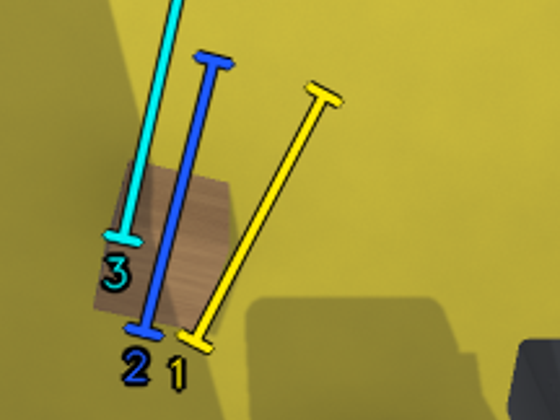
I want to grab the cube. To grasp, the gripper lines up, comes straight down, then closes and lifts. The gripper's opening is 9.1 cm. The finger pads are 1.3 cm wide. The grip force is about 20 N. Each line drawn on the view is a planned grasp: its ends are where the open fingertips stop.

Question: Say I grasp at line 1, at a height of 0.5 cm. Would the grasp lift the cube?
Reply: No.
